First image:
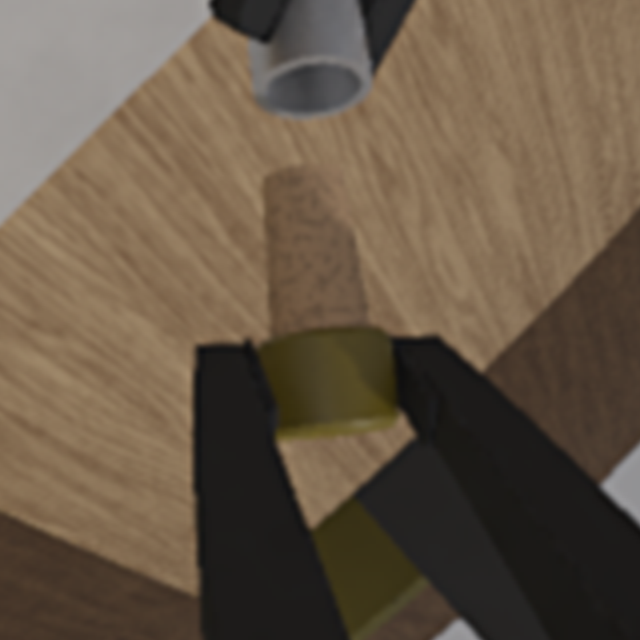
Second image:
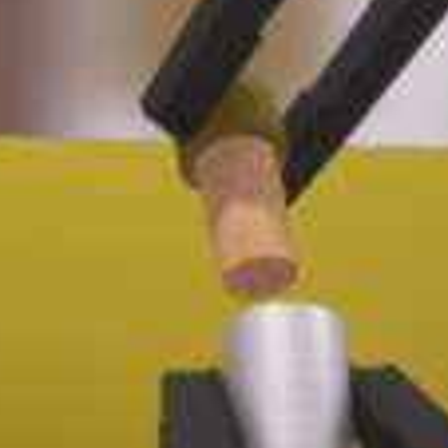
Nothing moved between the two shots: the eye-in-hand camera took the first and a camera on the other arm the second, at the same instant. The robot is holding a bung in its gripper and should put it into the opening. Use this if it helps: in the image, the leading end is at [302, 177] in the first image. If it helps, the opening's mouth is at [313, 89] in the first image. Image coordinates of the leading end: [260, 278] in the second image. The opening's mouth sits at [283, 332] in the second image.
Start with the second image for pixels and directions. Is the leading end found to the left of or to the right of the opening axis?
left
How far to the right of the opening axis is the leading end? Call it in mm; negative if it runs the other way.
-3.2
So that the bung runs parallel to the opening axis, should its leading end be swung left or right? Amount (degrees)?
left, 8 deg
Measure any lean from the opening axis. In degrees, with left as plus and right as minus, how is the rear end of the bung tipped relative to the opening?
+8°
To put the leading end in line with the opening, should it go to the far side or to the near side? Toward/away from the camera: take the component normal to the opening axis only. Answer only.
near side
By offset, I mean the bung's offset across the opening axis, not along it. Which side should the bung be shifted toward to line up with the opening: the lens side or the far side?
the lens side
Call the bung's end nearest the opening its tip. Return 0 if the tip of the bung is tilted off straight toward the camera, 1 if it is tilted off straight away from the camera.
0
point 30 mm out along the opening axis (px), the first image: [336, 267]
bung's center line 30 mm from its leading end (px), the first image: [324, 368]
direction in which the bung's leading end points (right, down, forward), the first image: [-0.06, -0.94, 0.34]
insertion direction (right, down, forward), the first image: [-0.03, -0.89, 0.46]
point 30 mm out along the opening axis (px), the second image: [272, 177]
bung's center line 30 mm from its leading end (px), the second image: [230, 144]
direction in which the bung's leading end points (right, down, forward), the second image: [0.06, 0.77, -0.63]
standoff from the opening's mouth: 12.9 mm
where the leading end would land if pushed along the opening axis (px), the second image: [264, 347]
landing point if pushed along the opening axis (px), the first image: [293, 106]
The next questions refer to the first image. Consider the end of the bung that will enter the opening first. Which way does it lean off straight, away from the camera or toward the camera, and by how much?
Toward the camera, 8°
